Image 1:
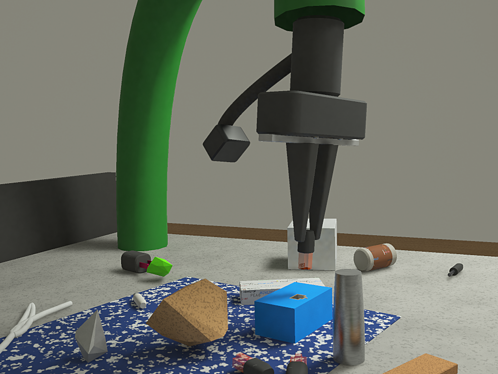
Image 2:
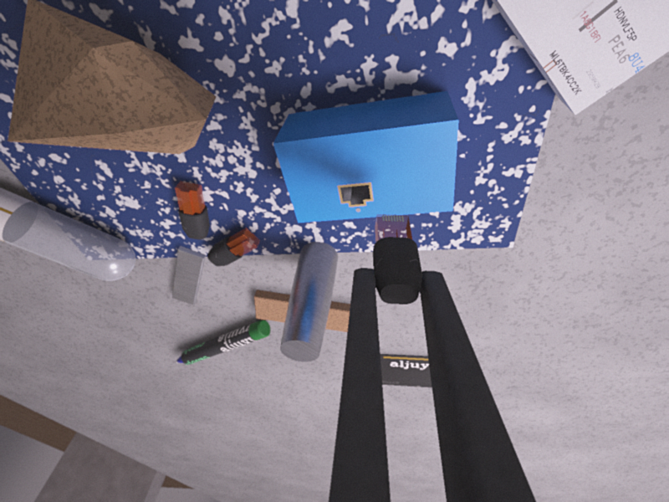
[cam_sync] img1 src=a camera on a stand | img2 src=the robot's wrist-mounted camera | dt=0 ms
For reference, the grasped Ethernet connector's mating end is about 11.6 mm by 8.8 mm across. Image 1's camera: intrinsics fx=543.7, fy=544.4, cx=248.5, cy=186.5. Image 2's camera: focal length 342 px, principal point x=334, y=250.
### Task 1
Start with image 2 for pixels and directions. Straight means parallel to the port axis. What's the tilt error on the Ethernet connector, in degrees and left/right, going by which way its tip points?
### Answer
4° left
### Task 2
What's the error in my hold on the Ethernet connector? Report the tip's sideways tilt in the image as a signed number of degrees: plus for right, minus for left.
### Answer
-4°
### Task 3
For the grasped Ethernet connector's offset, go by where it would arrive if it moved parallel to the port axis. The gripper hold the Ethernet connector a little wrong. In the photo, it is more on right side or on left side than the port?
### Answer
Right side
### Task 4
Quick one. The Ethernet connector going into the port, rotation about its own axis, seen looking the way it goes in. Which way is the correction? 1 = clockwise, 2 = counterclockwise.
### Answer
2
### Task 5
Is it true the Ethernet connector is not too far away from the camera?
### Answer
Yes
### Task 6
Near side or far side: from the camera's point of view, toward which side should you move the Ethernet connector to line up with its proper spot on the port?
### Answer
Far side
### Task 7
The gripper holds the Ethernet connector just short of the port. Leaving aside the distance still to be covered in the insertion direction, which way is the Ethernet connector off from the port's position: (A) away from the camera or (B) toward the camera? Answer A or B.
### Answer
B
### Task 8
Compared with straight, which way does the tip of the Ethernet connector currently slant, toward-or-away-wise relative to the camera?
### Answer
Toward the camera
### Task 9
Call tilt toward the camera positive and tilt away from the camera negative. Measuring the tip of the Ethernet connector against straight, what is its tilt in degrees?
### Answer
+2°
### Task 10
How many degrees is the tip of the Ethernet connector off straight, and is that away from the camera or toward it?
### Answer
2°, toward the camera
